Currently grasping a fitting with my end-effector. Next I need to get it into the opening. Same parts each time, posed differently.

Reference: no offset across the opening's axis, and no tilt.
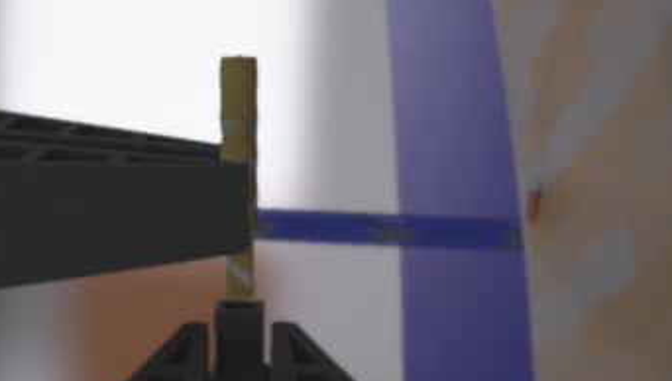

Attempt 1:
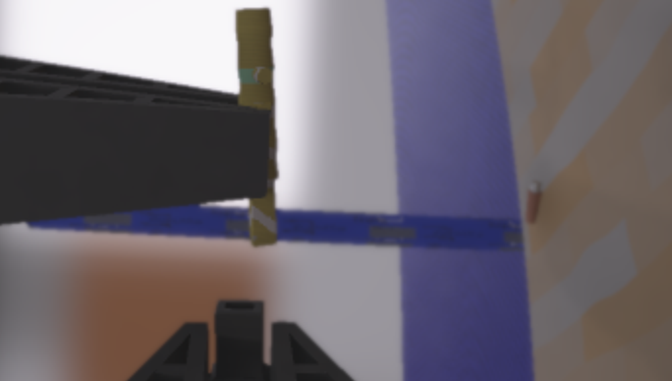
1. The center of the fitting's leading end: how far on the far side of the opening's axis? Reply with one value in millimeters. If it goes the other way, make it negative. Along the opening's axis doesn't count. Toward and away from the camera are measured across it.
6.4
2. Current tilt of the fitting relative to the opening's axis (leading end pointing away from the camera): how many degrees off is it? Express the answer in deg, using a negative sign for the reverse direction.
-0.1
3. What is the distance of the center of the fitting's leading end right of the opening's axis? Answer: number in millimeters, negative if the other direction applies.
5.0
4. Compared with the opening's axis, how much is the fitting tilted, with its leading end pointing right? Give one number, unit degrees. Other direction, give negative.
2.6

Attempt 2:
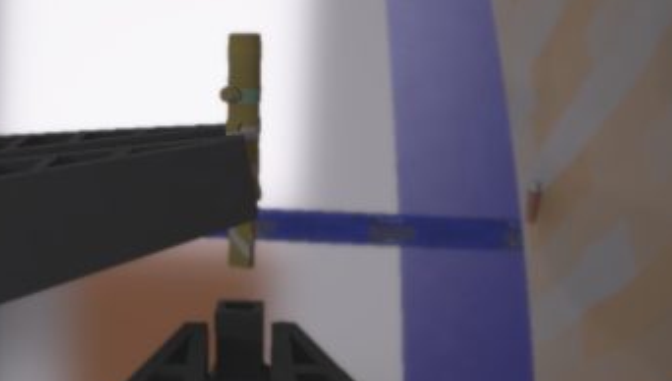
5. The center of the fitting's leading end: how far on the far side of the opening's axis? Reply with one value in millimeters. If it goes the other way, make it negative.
6.1
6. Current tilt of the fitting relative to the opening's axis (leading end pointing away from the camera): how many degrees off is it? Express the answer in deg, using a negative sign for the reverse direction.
-9.4
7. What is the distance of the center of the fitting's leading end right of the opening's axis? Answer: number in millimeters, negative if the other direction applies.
0.3
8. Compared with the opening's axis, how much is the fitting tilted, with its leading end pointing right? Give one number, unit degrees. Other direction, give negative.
-1.2
